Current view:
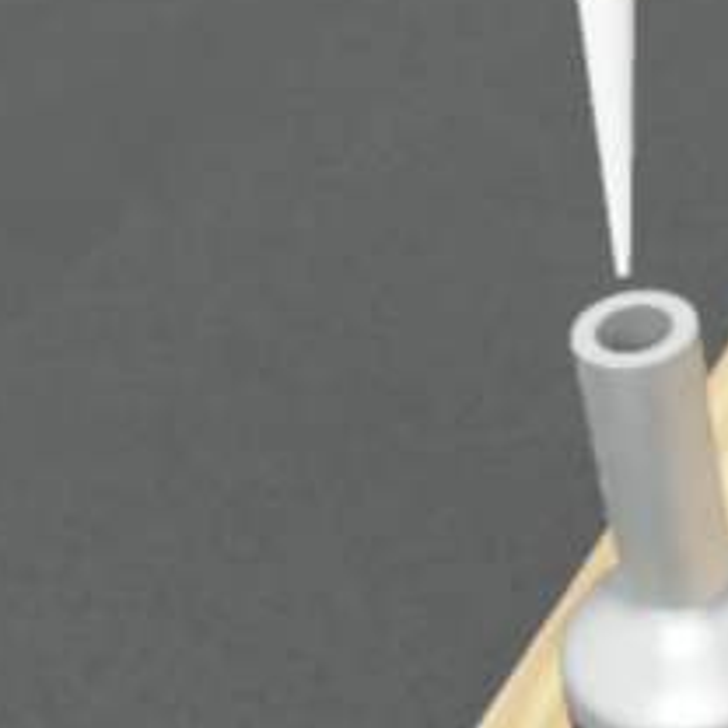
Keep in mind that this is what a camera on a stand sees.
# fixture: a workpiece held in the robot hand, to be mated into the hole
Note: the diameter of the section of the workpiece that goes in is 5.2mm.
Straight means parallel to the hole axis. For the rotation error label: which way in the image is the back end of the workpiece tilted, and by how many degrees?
Right, 6.0°
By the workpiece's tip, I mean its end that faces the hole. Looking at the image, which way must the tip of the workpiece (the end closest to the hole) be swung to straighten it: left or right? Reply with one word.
right
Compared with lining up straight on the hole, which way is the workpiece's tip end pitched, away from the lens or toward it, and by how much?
Toward the lens, 3.7°
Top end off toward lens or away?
away
